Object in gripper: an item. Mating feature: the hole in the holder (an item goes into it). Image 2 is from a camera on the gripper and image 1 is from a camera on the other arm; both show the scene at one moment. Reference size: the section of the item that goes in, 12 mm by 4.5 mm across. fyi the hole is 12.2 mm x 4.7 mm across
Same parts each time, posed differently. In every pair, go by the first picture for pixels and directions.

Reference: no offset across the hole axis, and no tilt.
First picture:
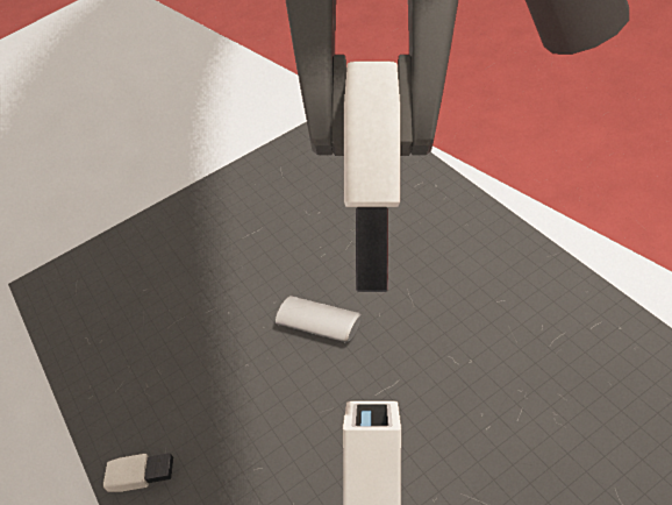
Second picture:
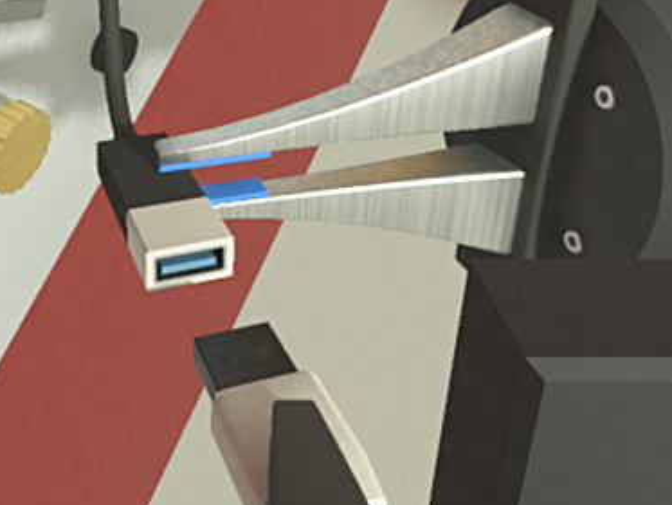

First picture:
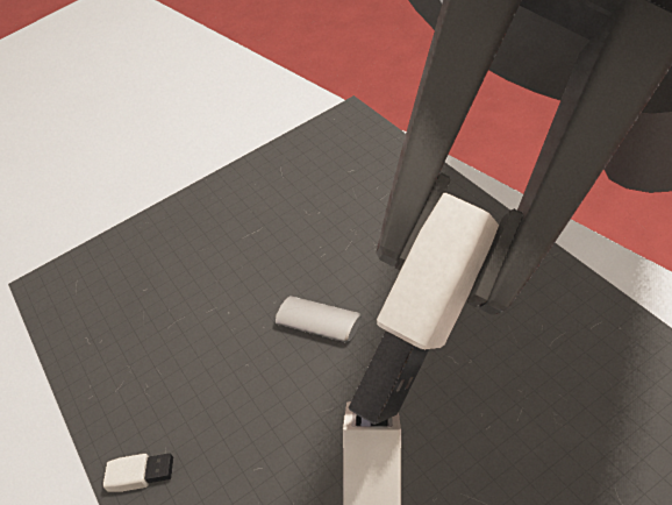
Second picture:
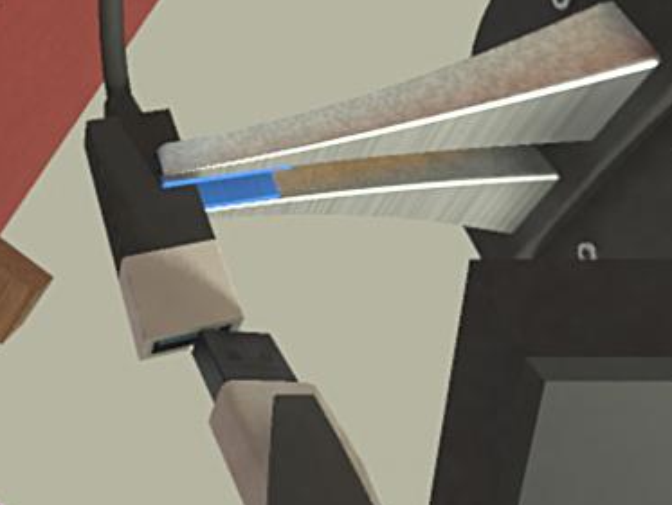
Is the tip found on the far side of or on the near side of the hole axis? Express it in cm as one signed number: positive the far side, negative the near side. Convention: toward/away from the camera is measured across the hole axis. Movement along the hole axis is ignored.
-0.56

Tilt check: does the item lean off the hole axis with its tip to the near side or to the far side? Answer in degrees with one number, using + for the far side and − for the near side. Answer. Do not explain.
-1

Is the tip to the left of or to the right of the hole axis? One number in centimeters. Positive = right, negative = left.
0.02

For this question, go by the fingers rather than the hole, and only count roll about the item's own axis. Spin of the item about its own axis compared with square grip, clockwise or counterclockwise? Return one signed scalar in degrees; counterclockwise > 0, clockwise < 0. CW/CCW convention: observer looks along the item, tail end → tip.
-18
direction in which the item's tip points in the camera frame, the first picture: [-0.44, 0.90, 0.01]
